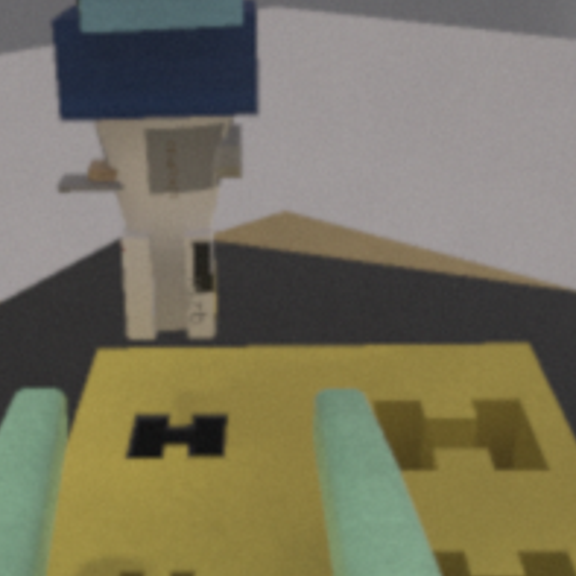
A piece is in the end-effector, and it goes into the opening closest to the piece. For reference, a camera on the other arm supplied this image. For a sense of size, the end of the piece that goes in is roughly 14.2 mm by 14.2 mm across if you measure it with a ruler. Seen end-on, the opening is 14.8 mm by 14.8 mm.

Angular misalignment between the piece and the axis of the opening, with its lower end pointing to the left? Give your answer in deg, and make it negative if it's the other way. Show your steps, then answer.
Lower end at (173,324)
30 mm back along its center line: (165,144)
If it were straight, that would be at (164,146)
The difference has a component of 0.6 px to the right
At about 6.34 px/mm, that's 0.6 / 6.34 = 0.1 mm
Its top leans asin(0.1 / 30) = 0° that way
=> 0

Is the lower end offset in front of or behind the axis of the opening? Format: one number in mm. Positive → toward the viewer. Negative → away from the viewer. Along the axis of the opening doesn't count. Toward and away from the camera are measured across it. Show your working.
Lower end at (173,324), opening at (178,435)
Gap along the axis ≈ 15.5 mm
Pushed straight in, it lands at (177,406)
Its miss has a component of 28.5 px away from the viewer
Scale that way ≈ 2.63 px/mm
Offset = 28.5 / 2.63 = 10.8 mm
=> -10.8

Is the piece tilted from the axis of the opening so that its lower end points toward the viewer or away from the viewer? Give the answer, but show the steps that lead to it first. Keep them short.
If it were straight, the piece would be seen about 68° from end-on
It's seen about 71° from end-on
Its top leans 71 - 68 = 3° away from the viewer, so its lower end points toward the viewer
=> toward

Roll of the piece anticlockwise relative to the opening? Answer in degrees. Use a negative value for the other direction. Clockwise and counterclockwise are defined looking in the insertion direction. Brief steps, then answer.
Across its lower end, its midline runs from (133,325) to (213,323)
Matched to the opening, that would run from (133,324) to (213,323)
So it's rolled about 2° anticlockwise
=> 2
